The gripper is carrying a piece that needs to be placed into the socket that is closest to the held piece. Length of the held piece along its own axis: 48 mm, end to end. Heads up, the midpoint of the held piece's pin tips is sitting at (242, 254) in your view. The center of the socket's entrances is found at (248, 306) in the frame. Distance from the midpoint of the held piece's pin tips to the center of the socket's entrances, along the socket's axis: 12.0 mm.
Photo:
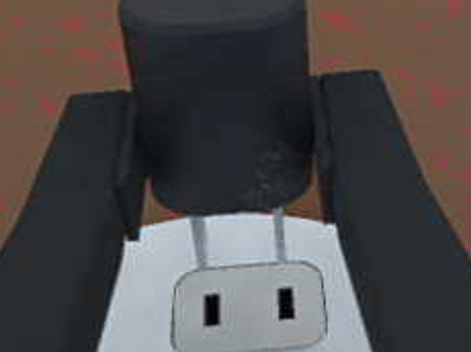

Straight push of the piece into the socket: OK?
Yes. It's lined up and straight, so guide it straight in.
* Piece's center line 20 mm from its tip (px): (231, 155)
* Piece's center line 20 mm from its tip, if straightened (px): (230, 155)
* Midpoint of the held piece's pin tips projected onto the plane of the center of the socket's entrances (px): (248, 306)
